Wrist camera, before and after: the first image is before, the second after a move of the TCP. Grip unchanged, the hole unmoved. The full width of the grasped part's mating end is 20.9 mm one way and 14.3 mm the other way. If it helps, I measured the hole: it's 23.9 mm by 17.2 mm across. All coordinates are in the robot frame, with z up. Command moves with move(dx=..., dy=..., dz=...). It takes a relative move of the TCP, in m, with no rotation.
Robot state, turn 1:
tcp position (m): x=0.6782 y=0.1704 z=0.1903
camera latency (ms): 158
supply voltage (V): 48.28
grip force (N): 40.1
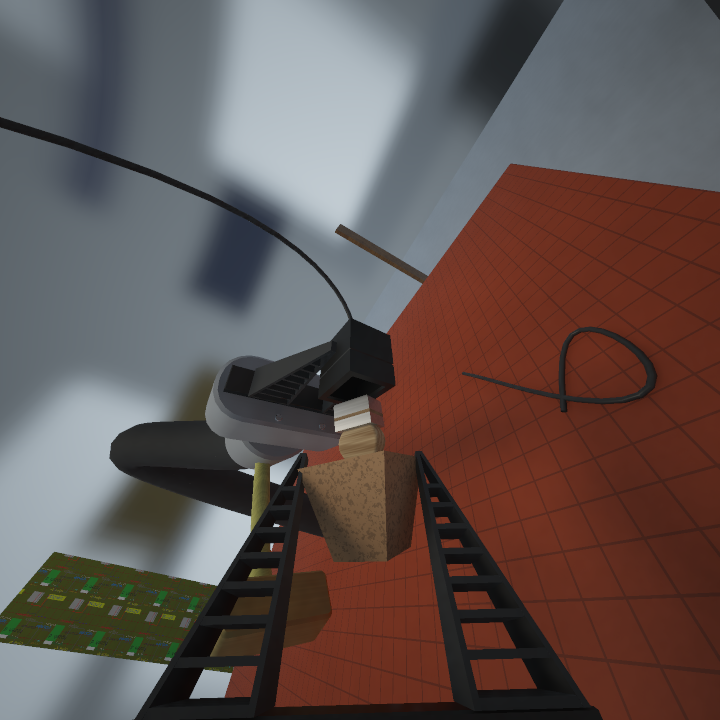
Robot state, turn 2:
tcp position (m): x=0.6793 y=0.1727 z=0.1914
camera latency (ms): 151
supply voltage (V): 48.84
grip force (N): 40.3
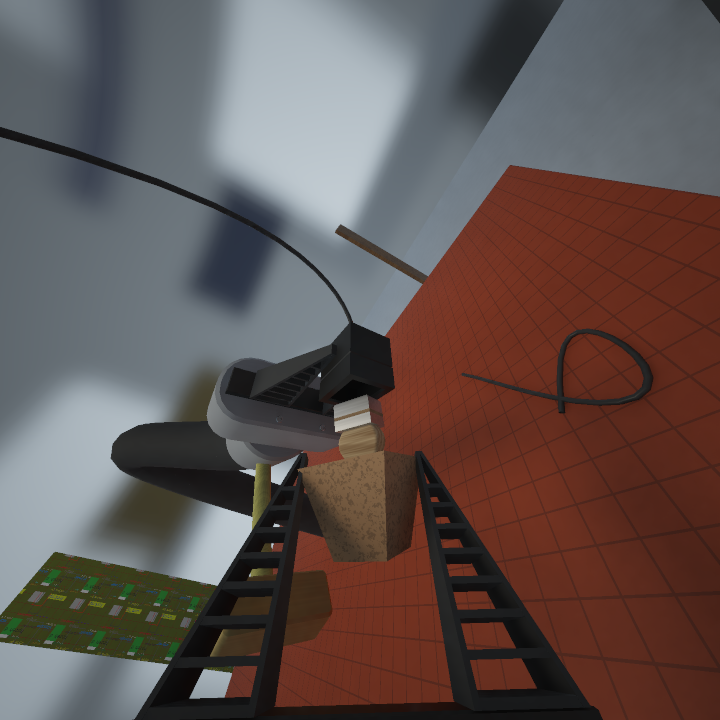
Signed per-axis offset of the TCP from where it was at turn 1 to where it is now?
x=0.0011 y=0.0023 z=0.0011
